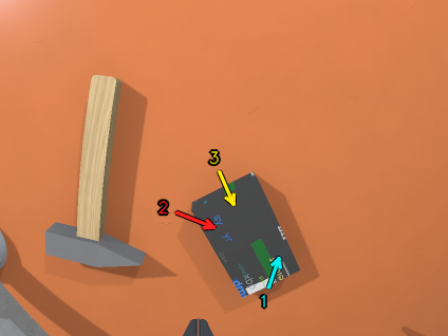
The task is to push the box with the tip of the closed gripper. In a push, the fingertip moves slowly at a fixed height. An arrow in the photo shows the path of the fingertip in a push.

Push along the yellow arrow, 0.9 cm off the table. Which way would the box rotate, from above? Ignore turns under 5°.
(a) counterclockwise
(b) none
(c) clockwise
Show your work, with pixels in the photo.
The push goes from (219, 171) to (233, 203).
In the photo, it goes mostly down.
The center of mass is at (247, 237).
The push's line passes through the center of mass.
Pushing down, through the center of mass, slides it with almost no turn.
Answer: b
